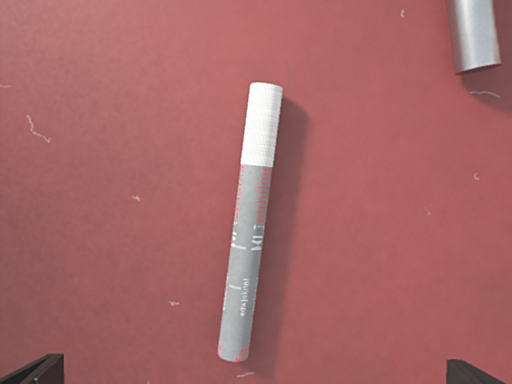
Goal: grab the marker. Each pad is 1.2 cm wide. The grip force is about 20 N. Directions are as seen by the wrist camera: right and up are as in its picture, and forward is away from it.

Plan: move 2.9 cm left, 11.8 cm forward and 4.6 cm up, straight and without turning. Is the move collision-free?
No

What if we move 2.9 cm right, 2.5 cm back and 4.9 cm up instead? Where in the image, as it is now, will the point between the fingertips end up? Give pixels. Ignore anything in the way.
[386, 206]

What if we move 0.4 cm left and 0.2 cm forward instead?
[242, 374]

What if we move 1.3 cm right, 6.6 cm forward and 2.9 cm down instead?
[285, 377]

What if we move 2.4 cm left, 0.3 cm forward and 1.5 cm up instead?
[169, 320]

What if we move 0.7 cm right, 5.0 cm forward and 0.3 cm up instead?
[274, 315]

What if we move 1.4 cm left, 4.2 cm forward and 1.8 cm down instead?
[217, 378]
